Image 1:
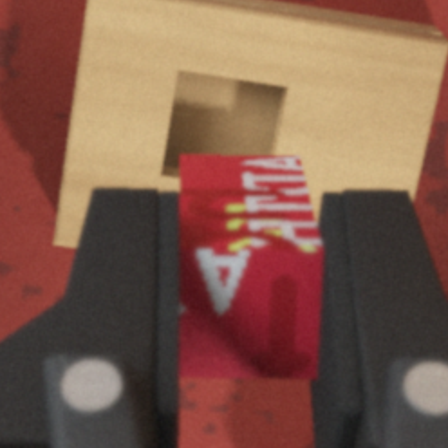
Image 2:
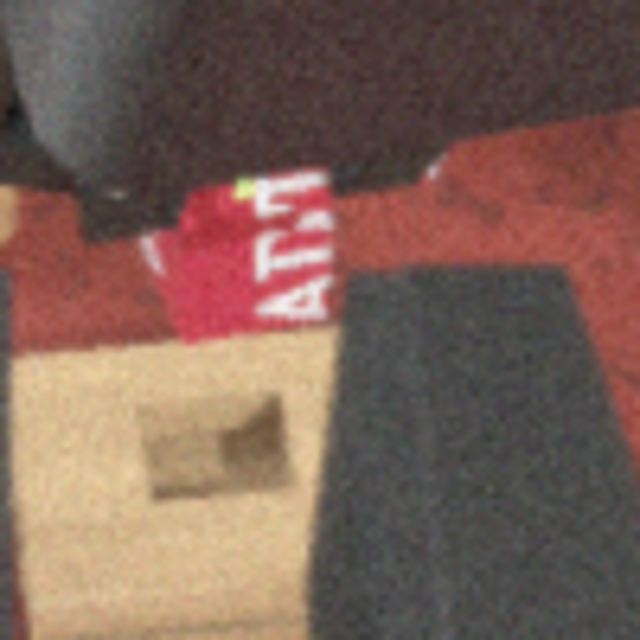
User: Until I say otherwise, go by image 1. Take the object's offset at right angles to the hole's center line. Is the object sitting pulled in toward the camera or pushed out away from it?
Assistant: Pushed out away from the camera, 3.1 mm.
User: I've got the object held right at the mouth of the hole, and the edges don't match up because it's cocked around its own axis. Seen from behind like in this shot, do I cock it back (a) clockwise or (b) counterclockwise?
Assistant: a
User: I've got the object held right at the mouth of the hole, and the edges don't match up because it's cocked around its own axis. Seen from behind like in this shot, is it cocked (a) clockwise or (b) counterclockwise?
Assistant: b
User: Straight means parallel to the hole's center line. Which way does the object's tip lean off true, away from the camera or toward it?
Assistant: Toward
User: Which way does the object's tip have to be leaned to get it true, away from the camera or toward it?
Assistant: Away
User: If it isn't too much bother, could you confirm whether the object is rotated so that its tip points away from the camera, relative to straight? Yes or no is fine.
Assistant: No
